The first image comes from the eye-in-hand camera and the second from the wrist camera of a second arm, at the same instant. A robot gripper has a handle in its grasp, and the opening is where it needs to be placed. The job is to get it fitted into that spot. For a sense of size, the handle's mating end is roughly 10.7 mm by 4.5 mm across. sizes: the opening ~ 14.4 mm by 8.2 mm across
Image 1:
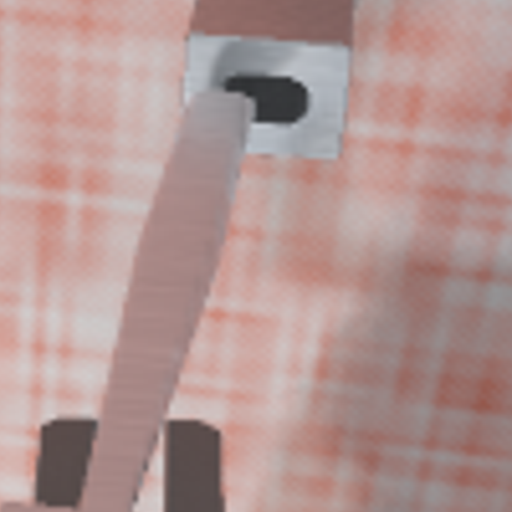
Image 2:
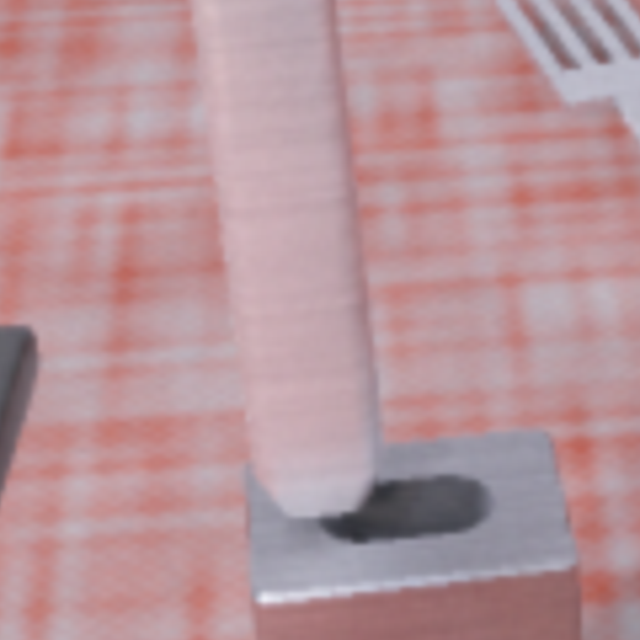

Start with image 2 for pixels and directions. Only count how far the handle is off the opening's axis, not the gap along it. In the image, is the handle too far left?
Yes
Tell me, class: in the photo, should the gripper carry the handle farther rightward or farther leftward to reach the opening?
It should carry it farther rightward.
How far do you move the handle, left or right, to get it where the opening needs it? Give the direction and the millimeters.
6 mm right
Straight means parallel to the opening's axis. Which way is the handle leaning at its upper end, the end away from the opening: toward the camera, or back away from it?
Back away from it
